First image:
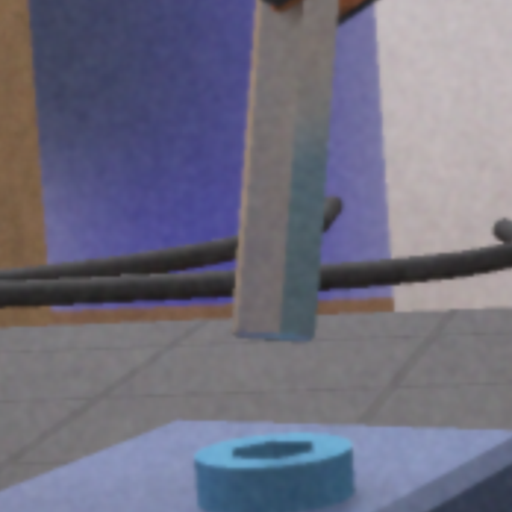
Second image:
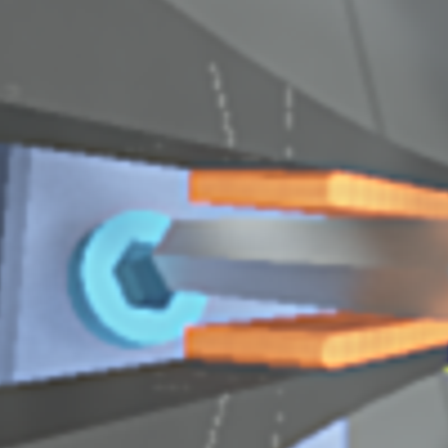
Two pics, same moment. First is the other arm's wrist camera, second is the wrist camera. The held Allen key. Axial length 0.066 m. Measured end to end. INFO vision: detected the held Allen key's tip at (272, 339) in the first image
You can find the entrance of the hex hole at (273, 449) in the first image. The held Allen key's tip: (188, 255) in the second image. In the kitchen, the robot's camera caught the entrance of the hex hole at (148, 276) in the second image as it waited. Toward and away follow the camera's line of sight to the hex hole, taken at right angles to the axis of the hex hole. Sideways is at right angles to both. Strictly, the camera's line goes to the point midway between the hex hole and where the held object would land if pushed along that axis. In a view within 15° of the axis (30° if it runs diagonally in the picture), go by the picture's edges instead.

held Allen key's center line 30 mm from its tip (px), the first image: (292, 66)
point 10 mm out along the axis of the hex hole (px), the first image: (267, 359)
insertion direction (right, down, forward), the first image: [0.06, 0.99, 0.09]
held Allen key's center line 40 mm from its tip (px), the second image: (379, 265)
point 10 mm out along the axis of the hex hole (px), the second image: (186, 260)
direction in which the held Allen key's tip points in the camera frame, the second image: [-0.60, -0.02, 0.80]
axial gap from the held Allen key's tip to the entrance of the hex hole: 12.1 mm
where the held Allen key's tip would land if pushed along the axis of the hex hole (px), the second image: (142, 275)
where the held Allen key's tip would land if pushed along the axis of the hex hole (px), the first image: (280, 450)
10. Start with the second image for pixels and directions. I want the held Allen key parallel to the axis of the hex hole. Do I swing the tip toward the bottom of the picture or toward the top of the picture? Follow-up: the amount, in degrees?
down, 11 deg
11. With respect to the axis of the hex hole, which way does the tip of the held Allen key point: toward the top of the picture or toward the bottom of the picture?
up
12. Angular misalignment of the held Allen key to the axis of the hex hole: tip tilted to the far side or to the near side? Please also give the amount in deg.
far side, 8 deg
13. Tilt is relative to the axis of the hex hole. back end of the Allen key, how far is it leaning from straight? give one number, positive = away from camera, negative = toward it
-8°
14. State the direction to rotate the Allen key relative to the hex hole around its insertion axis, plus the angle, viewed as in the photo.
clockwise, 7°
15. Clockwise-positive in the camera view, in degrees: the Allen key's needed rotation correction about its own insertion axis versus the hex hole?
7°
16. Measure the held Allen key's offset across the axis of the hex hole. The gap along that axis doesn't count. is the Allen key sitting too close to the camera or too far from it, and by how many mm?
too close to the camera, 0.7 mm
